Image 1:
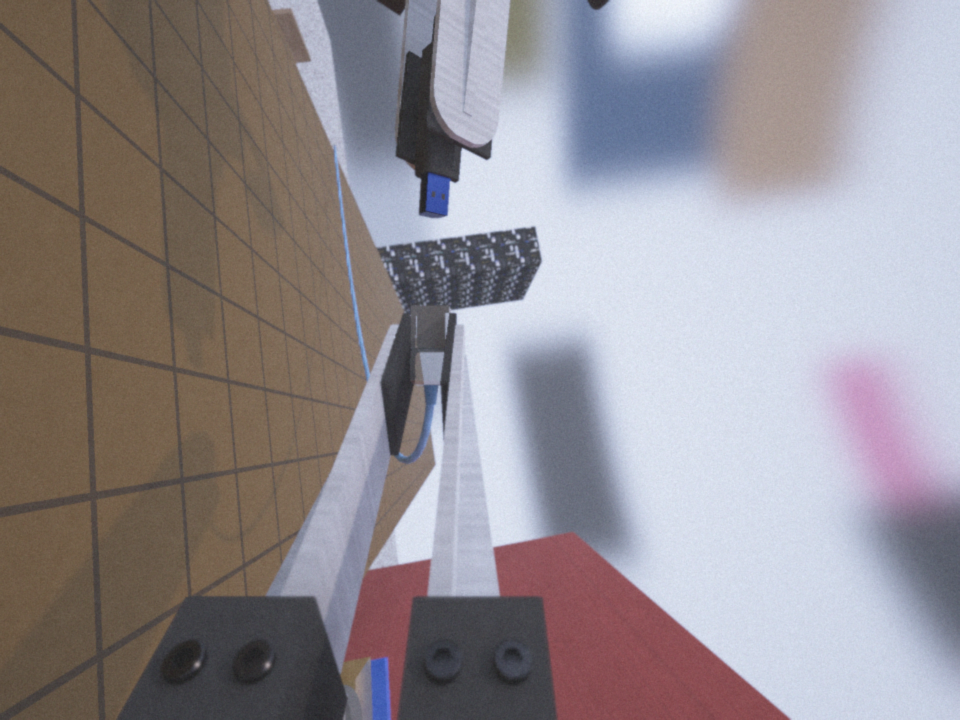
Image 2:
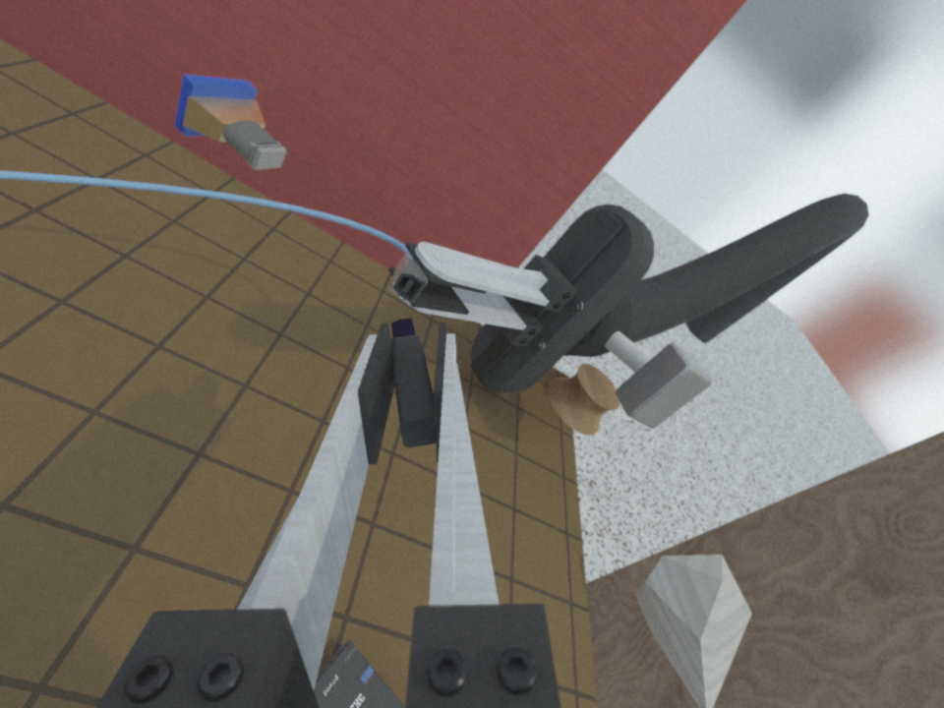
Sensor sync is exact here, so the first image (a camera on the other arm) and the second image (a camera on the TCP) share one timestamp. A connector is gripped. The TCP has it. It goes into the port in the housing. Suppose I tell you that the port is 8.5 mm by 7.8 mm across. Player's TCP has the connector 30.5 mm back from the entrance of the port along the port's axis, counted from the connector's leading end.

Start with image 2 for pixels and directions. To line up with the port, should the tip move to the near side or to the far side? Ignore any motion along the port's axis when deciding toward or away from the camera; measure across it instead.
near side
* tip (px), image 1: (431, 215)
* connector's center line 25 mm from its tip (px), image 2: (410, 373)
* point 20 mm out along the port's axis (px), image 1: (432, 248)
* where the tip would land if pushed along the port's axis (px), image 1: (430, 308)
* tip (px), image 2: (402, 328)
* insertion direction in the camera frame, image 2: [-0.02, -0.57, 0.82]
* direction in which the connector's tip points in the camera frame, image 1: [-0.07, 0.99, 0.08]
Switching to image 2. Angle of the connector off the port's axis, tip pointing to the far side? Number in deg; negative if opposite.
0
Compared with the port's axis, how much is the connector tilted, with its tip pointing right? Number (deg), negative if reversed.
-12
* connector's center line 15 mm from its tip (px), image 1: (434, 167)
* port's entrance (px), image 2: (408, 286)
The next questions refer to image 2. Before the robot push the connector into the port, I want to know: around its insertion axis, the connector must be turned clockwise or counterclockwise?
Clockwise
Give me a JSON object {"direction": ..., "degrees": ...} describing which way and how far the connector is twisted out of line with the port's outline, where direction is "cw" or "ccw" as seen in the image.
{"direction": "ccw", "degrees": 36}
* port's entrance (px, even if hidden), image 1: (432, 309)
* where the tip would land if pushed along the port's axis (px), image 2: (410, 289)
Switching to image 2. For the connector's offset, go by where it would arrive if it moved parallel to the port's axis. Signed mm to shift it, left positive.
1.0 mm
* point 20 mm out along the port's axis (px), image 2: (403, 310)
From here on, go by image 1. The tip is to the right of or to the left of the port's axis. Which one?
left
